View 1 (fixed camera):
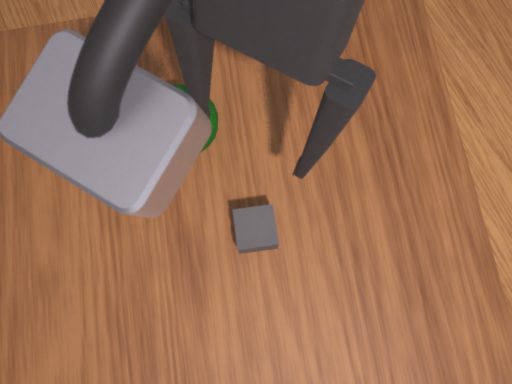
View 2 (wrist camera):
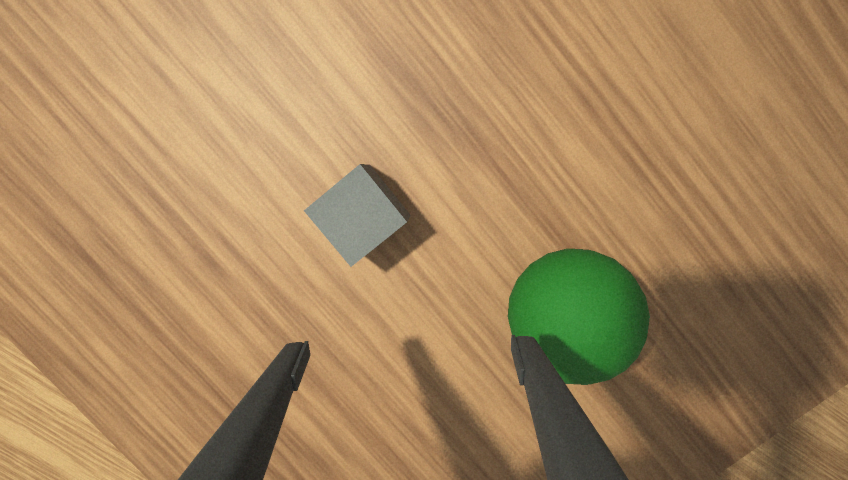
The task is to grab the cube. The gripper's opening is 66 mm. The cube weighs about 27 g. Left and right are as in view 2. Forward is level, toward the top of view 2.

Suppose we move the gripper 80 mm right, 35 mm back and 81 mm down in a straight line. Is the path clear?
No.
